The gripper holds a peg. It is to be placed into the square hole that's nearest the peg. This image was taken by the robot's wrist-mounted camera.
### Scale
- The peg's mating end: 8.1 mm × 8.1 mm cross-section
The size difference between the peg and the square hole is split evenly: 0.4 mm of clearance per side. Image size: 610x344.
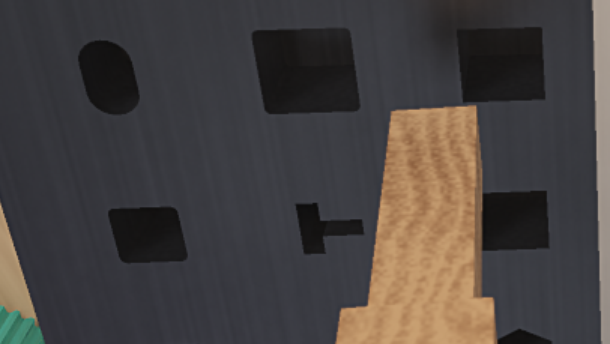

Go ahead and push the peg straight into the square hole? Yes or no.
No. Swing the peg's rear end 4 degrees left and 4 degrees closer to the camera, pivoting on its tip. Shift the peg 0.54 cm right and 0.30 cm closer to the camera. Then push it straight in.

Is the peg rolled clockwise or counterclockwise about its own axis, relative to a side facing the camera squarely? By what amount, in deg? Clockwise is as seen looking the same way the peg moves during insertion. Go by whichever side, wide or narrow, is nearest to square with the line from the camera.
Counterclockwise, 8 degrees

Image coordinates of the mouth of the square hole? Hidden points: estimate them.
[501, 65]

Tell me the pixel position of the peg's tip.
[438, 139]

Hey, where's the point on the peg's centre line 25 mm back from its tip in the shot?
[426, 329]

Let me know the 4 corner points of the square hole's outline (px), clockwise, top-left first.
[456, 29], [541, 26], [545, 99], [462, 102]

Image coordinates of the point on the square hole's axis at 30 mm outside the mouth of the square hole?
[485, 242]

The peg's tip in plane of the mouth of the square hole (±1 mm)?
No

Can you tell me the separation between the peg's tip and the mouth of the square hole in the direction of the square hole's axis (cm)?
1.11 cm

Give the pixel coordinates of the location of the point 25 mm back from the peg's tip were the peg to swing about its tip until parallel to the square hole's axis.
[407, 313]

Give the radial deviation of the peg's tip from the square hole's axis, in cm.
0.62 cm
